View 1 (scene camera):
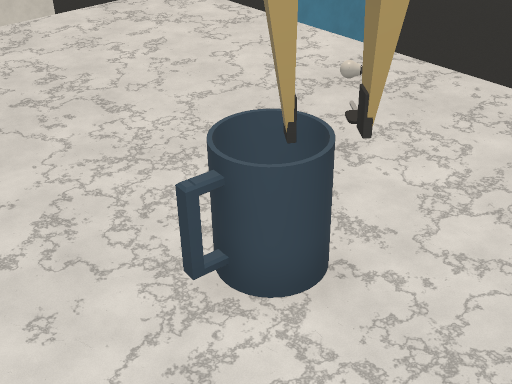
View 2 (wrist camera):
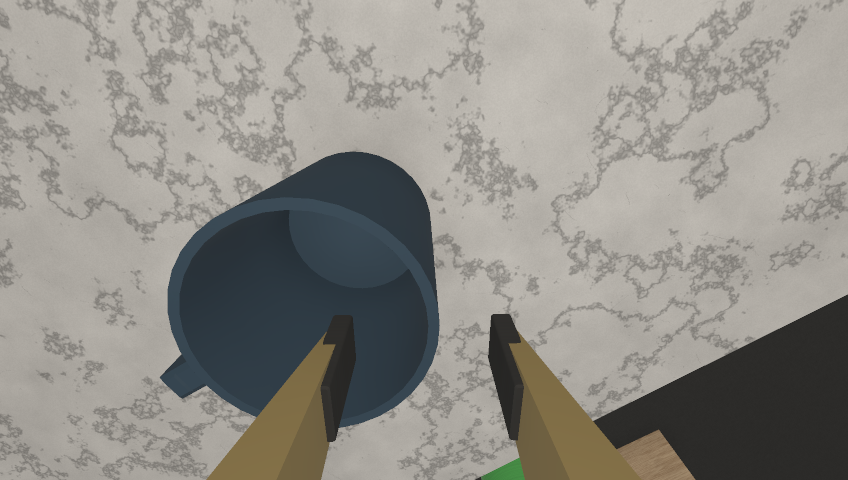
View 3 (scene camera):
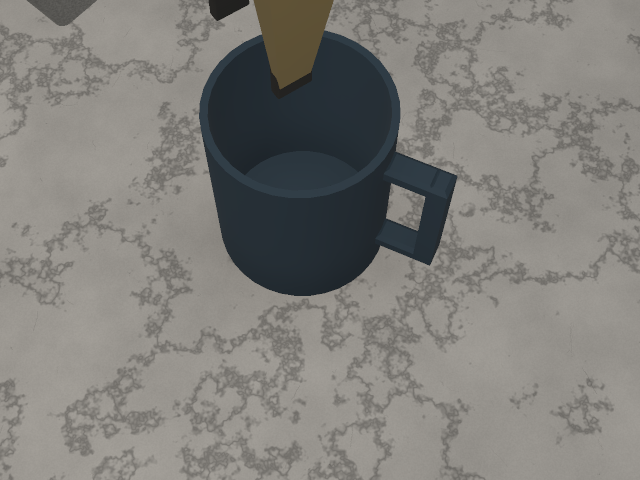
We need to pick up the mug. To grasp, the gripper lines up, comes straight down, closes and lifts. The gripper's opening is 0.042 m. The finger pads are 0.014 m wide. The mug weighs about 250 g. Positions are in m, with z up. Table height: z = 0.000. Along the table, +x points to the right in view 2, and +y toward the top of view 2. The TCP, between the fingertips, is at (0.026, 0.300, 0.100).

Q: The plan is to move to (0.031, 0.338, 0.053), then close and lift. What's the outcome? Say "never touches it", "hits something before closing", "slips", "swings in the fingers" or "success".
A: hits something before closing

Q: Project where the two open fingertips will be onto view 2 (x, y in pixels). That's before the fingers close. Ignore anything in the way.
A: (382, 186) and (487, 185)

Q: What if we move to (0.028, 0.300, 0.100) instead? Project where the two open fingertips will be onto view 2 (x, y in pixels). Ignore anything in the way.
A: (359, 337) and (494, 336)

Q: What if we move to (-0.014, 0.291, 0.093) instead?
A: (242, 347) and (366, 346)
